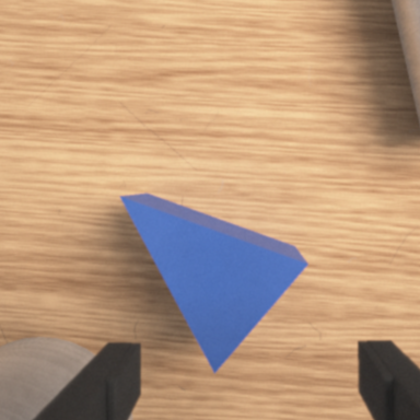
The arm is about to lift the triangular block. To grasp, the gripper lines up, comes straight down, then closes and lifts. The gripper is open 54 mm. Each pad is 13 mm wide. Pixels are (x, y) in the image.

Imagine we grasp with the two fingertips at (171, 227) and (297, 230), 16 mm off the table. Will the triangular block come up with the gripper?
No
